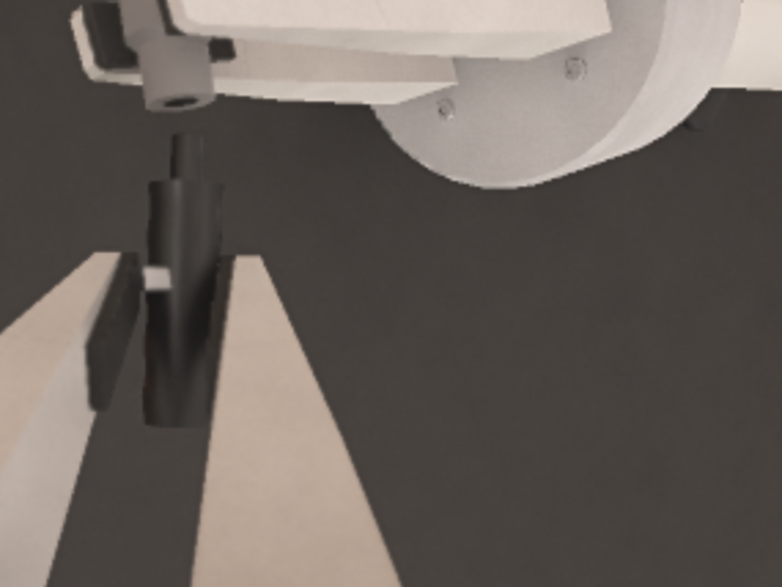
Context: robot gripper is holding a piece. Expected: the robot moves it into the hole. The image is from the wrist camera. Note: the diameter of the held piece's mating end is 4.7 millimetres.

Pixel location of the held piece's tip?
x=187, y=136
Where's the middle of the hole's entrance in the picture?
x=181, y=102
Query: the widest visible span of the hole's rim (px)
36 px
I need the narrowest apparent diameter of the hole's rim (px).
8 px
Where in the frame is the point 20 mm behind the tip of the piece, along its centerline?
x=183, y=269
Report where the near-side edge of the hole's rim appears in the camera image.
x=180, y=98
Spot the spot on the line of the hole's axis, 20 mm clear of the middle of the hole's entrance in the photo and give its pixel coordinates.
x=201, y=235
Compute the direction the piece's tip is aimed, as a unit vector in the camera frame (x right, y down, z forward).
[0.03, -1.00, 0.02]
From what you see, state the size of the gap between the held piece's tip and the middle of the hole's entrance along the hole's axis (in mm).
5 mm
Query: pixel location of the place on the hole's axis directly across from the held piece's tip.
x=186, y=134
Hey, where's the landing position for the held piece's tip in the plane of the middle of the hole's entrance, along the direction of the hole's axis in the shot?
x=182, y=104
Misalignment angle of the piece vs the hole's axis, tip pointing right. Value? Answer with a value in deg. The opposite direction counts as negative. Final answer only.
10
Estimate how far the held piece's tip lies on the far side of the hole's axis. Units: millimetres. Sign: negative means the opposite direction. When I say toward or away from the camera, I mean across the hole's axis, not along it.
1
